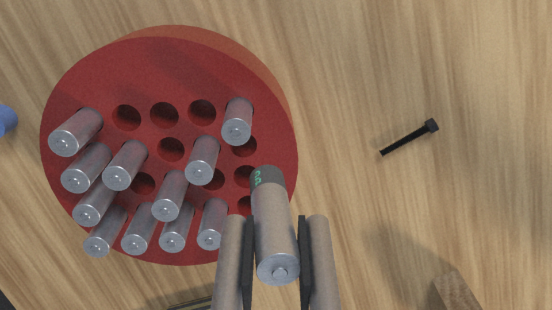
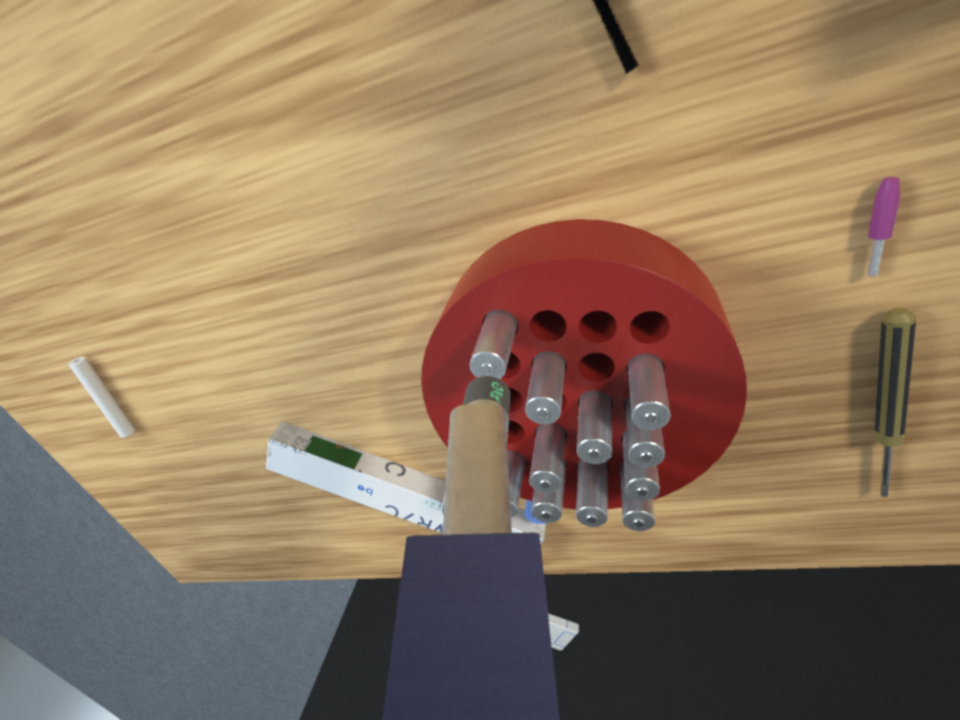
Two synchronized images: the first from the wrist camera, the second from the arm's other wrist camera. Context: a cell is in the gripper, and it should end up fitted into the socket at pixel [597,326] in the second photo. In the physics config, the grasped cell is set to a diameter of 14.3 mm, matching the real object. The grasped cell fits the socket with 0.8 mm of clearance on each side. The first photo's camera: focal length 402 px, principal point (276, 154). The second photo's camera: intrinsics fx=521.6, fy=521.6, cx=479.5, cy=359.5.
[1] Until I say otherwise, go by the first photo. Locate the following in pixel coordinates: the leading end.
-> (266, 178)
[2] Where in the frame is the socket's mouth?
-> (246, 176)
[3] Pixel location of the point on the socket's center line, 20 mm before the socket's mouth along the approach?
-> (245, 194)
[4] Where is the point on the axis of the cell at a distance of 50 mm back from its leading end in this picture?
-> (279, 271)
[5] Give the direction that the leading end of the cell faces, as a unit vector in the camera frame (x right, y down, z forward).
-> [-0.10, -0.52, 0.85]
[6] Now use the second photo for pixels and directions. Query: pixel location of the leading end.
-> (487, 394)
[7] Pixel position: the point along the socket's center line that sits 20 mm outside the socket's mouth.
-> (597, 353)
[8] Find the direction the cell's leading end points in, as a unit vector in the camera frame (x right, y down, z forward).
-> [0.09, -0.51, 0.86]
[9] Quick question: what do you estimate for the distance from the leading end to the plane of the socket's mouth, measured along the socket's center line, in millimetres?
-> 66.0 mm
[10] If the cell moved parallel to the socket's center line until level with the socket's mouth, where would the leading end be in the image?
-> (515, 296)
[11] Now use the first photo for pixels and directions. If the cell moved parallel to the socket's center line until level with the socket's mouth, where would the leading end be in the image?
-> (266, 121)
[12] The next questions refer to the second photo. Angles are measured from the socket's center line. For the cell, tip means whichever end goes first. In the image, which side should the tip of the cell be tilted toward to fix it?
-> Right
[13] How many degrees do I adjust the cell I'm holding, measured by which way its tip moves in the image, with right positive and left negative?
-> 5°
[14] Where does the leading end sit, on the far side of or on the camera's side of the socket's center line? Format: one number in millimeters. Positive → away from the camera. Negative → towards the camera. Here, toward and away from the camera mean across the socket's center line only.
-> -9.4
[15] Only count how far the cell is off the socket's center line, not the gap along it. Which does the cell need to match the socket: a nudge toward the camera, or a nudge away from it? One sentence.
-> It needs a nudge away from the camera.
